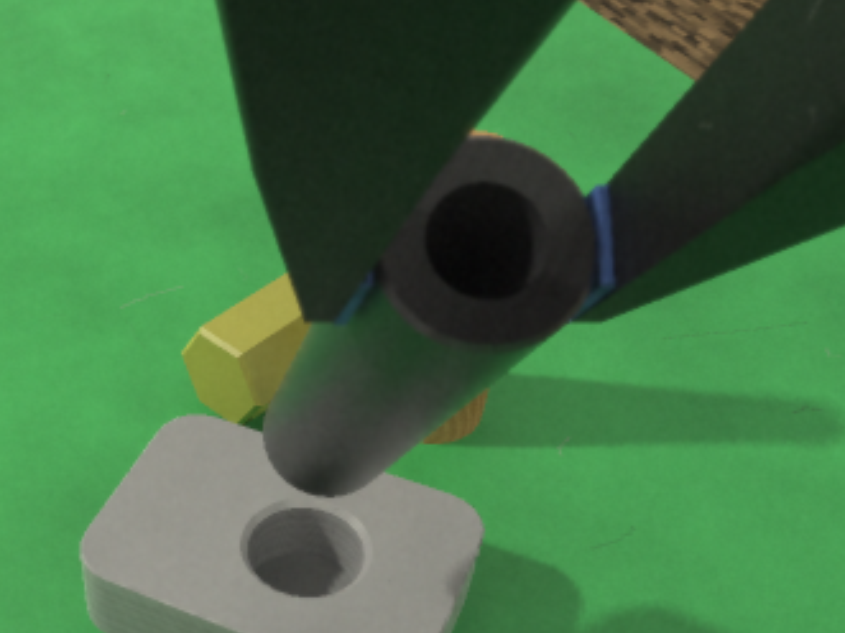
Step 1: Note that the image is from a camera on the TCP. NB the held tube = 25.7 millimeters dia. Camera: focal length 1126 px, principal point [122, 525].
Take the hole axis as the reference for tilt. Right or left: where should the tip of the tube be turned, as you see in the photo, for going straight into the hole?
right
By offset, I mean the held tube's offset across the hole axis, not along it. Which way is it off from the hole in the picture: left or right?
Right
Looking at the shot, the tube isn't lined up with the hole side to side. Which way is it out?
Right
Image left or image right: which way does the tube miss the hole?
Image right
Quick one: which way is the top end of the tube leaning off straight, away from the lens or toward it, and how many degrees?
Toward the lens, 32°
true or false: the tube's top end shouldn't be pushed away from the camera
false
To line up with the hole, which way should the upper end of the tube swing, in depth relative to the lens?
Away from the lens
